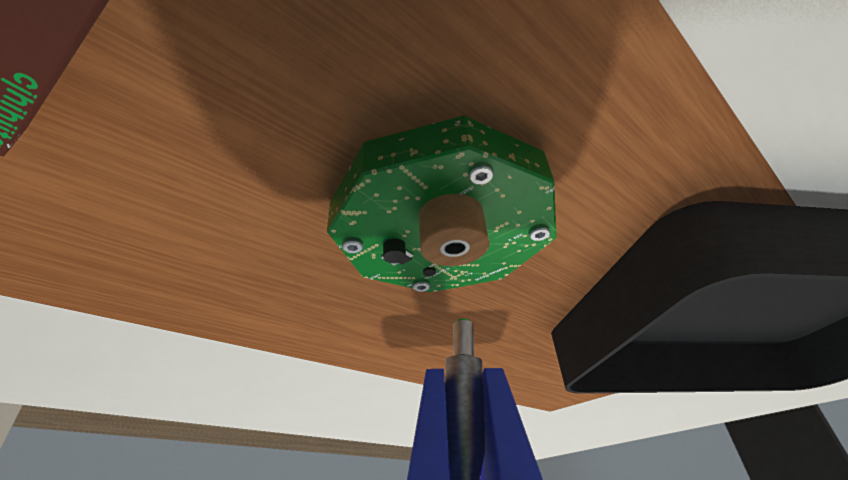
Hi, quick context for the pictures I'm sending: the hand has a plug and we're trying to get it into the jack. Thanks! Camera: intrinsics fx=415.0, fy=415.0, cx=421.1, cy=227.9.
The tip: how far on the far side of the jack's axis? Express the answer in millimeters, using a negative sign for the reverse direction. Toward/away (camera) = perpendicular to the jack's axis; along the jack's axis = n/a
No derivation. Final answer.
10.5
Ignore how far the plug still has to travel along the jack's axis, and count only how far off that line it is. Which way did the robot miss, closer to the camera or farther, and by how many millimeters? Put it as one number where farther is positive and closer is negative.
+10.5 mm
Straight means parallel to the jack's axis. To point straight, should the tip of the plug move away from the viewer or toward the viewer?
away
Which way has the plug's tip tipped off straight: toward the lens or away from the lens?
Toward the lens, by 3°.
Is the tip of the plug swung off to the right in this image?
Yes.
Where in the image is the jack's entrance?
x=454, y=248
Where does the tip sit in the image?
x=463, y=320
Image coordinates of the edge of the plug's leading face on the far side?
x=463, y=323
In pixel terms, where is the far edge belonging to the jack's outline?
x=455, y=254
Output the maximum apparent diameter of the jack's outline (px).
22
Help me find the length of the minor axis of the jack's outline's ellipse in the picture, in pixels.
12
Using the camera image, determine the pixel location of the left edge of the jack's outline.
x=444, y=249
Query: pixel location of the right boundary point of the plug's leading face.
x=470, y=320
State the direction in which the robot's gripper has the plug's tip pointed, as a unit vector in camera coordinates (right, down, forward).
[0.05, -0.83, 0.56]
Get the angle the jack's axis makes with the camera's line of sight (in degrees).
56
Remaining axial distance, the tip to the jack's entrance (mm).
17.5 mm
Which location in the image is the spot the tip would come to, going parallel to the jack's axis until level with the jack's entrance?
x=456, y=267
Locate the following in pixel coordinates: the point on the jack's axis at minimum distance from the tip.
x=461, y=303
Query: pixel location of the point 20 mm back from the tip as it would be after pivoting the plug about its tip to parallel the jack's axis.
x=472, y=395
